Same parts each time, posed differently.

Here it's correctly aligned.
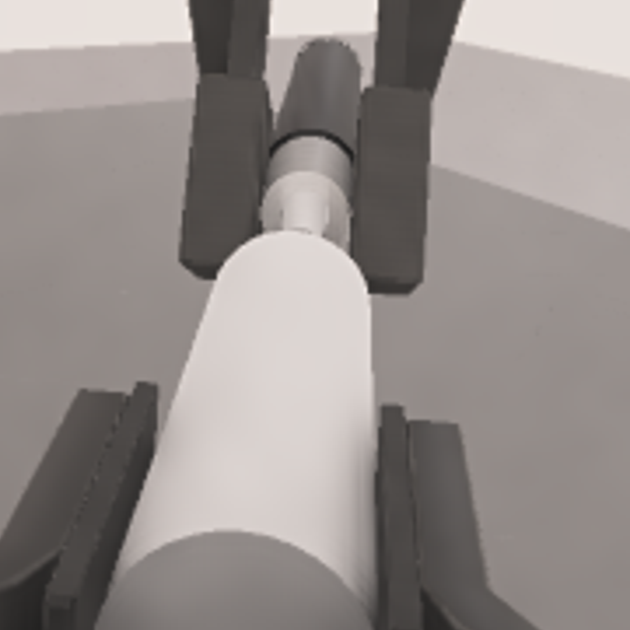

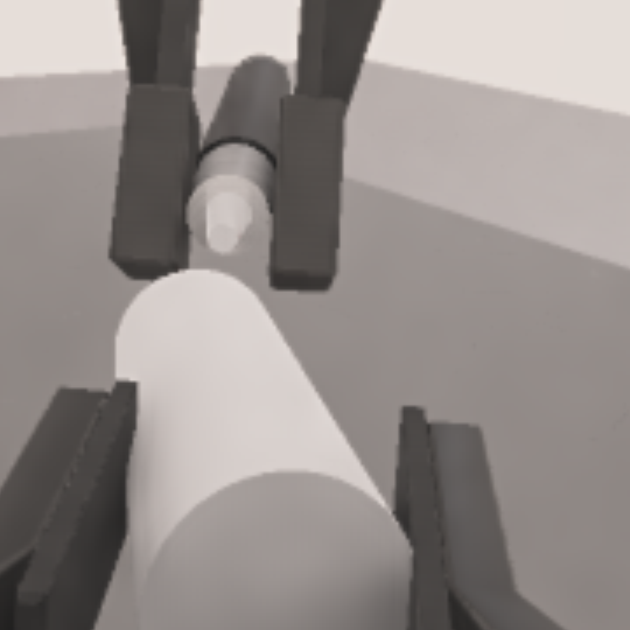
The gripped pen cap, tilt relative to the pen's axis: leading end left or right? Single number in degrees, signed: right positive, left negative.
-8.9

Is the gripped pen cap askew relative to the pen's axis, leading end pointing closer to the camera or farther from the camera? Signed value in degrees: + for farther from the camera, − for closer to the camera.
8.4

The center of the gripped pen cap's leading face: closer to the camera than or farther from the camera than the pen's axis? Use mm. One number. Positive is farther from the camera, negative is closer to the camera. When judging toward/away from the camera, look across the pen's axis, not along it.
1.6
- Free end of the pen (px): (221, 238)
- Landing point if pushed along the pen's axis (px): (219, 252)

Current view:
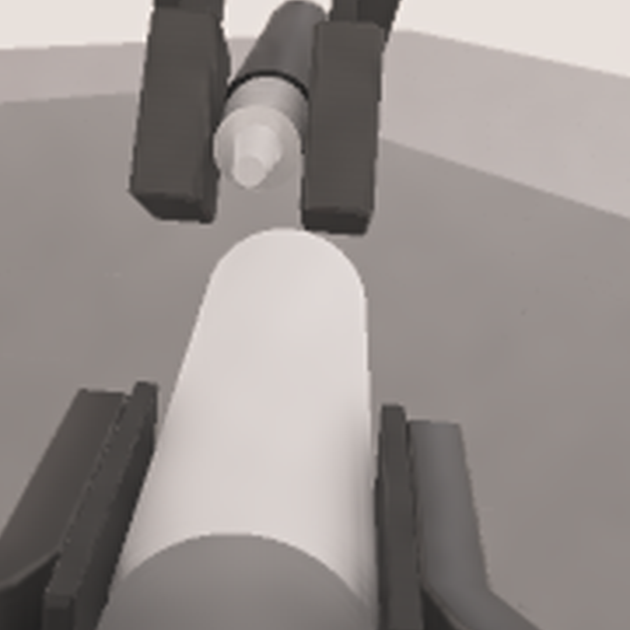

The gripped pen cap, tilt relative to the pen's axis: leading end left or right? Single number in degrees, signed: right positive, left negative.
-0.7

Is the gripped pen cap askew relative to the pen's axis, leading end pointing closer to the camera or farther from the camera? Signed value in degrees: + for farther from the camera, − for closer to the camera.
-0.2

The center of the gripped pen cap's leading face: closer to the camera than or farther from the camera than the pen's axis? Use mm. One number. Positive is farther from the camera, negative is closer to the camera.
5.5
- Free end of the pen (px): (248, 171)
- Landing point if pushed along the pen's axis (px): (296, 238)

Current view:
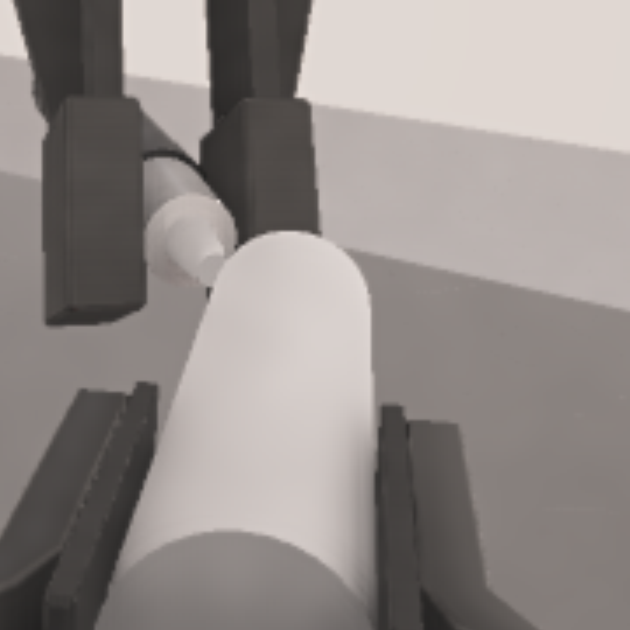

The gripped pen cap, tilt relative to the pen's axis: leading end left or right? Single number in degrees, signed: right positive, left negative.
21.4

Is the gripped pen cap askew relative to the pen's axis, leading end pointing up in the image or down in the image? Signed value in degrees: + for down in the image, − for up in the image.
-0.7
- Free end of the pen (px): (214, 270)
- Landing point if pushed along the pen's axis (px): (255, 269)

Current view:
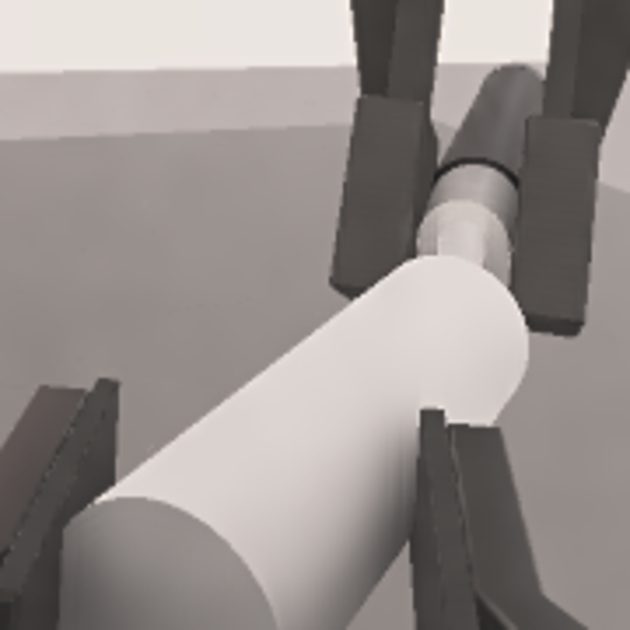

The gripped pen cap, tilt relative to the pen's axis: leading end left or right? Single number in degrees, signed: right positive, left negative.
11.0

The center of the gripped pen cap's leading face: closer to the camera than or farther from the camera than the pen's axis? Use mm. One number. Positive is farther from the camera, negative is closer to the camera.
-0.6
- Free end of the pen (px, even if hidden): (452, 274)
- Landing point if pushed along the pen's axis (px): (467, 273)

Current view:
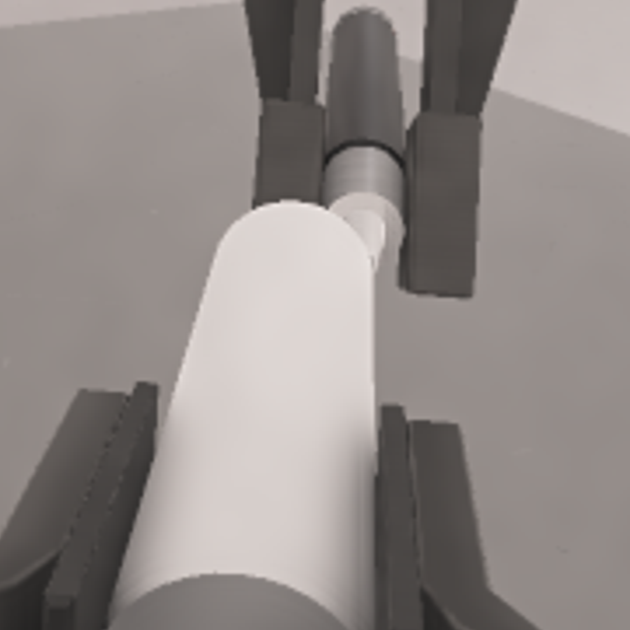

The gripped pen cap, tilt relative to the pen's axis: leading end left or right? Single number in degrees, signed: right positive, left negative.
0.0

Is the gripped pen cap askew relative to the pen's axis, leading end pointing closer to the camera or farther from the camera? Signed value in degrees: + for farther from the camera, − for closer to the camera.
0.0

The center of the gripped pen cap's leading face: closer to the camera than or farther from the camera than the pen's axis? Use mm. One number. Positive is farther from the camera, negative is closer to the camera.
-10.8
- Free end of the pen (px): (362, 266)
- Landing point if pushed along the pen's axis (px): (307, 167)

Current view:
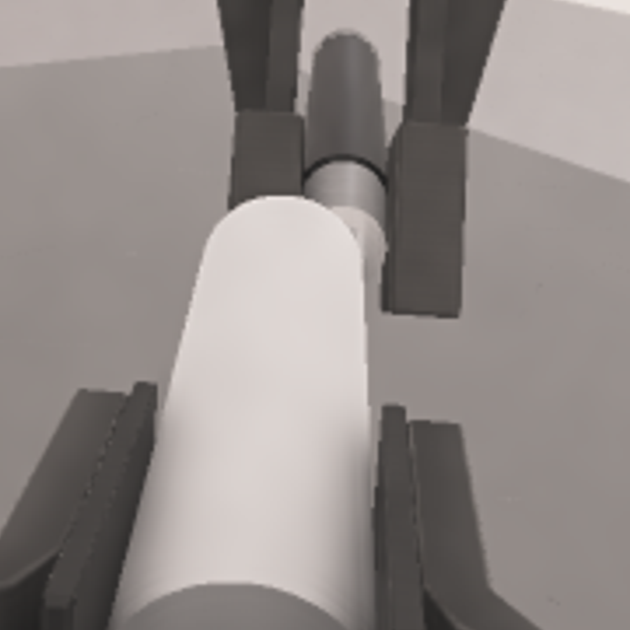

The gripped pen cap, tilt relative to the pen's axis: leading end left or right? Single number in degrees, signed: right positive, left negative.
-0.8

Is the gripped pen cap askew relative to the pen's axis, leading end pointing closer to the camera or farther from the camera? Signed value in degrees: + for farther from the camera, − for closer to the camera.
-3.6

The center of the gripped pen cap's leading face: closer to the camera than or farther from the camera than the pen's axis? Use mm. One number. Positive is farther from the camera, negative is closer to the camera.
-9.1
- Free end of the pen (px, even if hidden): (342, 282)
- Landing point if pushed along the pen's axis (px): (293, 193)

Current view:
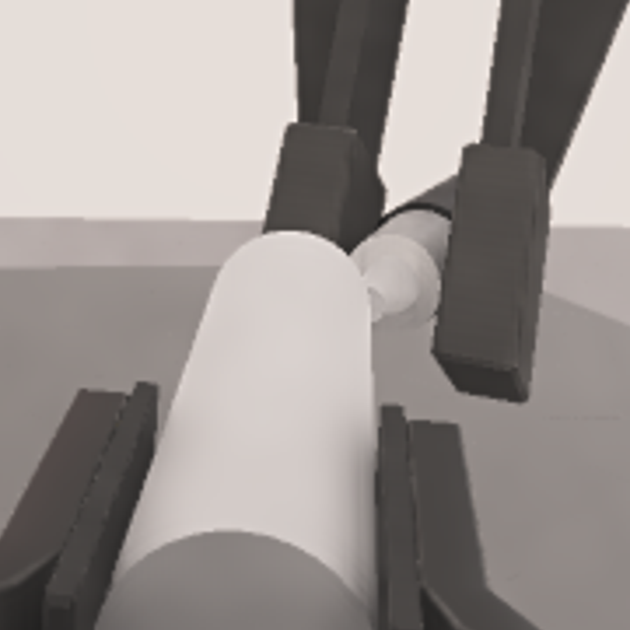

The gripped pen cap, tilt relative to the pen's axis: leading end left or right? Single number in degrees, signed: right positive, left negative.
-13.8

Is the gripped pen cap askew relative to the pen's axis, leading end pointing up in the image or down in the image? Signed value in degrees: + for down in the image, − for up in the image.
-9.1

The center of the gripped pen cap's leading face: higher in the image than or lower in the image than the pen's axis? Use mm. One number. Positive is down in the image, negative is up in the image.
-0.5
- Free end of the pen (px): (367, 304)
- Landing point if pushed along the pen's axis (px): (308, 295)
